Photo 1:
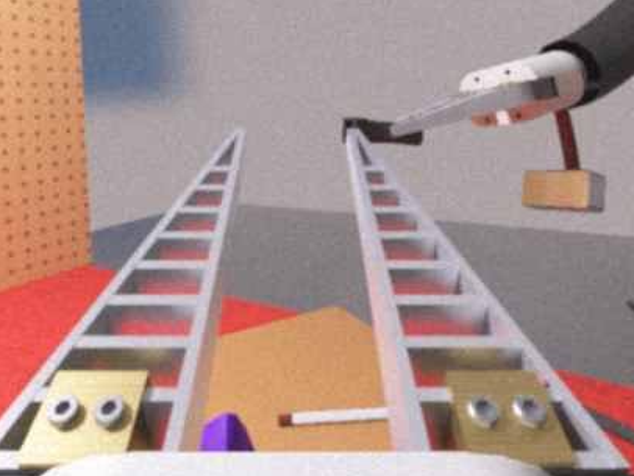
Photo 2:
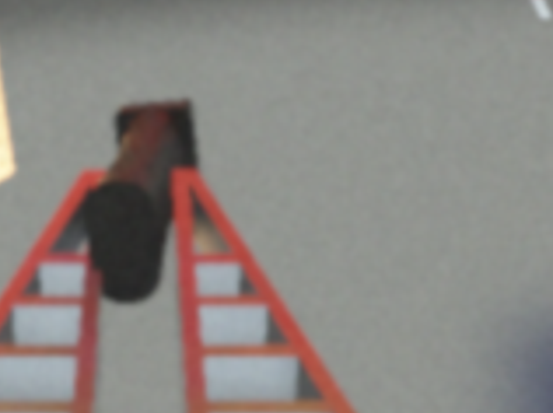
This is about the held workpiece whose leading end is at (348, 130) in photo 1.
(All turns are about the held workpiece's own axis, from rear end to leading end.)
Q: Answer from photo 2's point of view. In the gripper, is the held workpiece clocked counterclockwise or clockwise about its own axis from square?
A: Counterclockwise
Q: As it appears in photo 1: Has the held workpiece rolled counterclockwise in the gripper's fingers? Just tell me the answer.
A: No
